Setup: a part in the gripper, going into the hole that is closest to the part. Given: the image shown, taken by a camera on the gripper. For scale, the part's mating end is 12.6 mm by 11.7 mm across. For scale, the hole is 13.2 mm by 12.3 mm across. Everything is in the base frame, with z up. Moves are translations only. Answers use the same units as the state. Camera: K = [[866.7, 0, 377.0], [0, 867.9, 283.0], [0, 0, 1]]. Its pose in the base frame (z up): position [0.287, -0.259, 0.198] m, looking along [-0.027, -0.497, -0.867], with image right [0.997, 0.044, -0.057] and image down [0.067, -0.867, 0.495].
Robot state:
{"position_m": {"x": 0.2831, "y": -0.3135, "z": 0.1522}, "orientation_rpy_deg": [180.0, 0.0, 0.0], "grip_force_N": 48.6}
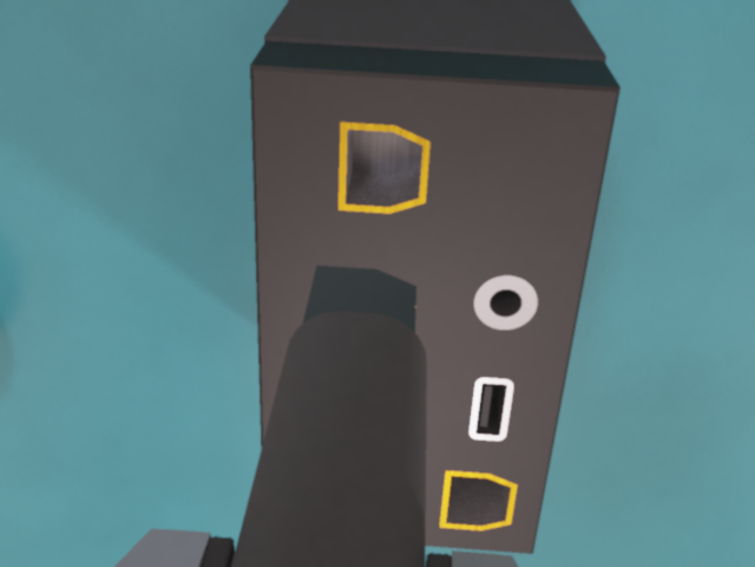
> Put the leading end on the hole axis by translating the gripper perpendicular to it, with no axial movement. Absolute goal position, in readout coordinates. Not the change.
{"x": 0.2830, "y": -0.3134, "z": 0.1522}
